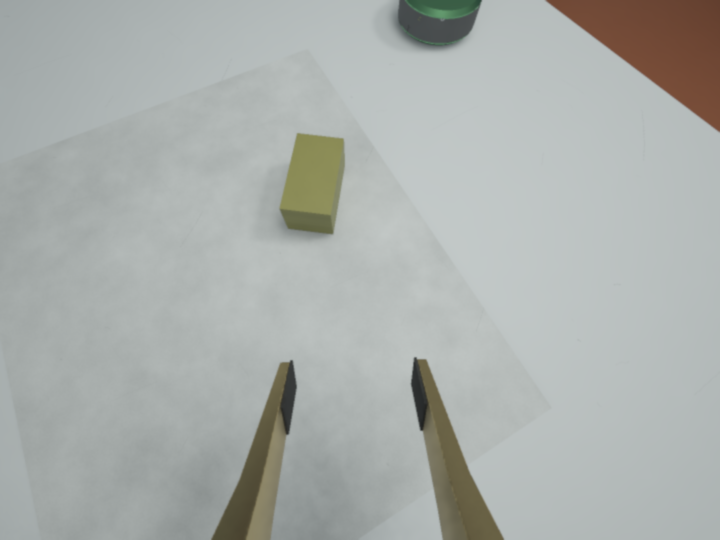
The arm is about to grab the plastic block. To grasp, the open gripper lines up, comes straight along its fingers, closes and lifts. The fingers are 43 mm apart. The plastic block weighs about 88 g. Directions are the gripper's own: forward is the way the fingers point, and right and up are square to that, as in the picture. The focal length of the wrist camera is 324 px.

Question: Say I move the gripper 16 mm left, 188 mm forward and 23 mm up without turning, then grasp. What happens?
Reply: A finger hits the plastic block on the way in.

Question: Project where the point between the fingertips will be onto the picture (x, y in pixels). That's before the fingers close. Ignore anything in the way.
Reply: (330, 173)

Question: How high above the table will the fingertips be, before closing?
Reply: 25 mm

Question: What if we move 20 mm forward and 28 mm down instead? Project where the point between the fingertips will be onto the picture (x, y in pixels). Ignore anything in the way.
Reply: (354, 378)

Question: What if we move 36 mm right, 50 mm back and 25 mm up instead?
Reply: (533, 477)
